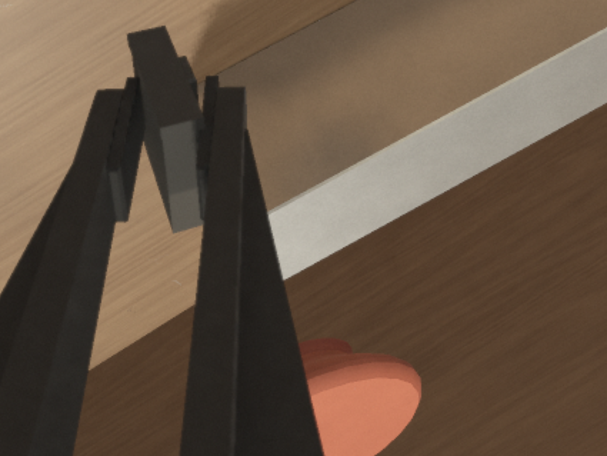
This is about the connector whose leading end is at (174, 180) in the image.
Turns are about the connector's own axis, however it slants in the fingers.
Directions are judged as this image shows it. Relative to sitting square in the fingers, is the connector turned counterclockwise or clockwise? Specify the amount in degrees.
counterclockwise, 20°
